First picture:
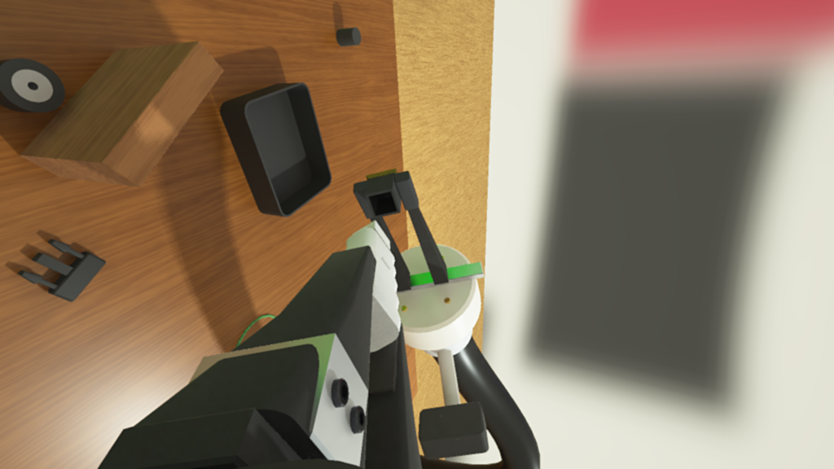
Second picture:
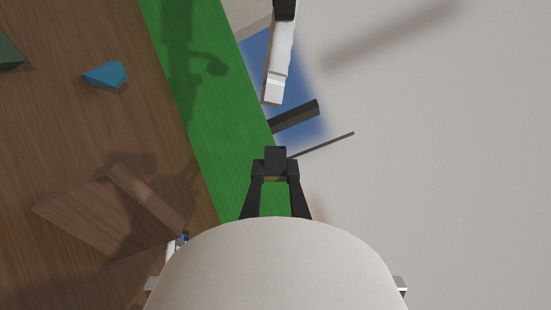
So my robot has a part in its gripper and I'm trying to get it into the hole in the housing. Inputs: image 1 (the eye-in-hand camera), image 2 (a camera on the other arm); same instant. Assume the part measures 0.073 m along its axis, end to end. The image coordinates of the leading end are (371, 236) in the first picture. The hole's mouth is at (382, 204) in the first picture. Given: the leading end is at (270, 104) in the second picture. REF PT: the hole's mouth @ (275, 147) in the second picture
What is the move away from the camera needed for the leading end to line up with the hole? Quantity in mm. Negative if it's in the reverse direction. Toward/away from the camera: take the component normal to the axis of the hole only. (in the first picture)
-1.3
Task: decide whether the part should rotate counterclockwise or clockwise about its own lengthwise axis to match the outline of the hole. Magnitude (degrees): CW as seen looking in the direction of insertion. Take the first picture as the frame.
16 degrees clockwise
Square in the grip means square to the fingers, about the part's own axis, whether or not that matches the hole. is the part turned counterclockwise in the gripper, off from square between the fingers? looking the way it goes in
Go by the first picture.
yes
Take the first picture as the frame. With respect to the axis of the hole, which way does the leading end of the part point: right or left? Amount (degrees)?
3 degrees left
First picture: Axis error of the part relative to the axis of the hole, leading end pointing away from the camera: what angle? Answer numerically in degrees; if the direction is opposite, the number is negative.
+14
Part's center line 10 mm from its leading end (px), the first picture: (371, 244)
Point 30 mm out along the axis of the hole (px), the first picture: (378, 234)
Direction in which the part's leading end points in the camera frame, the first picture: [-0.10, -0.36, 0.93]
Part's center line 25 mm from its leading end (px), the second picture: (275, 69)
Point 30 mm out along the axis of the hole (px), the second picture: (275, 105)
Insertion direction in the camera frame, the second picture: [0.00, 0.97, 0.22]
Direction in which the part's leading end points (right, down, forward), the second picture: [-0.15, 0.99, 0.02]
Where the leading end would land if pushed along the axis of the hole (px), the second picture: (270, 147)
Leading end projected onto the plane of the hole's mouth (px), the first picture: (376, 205)
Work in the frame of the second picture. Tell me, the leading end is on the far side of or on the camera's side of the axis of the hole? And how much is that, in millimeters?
0.2 mm to the far side
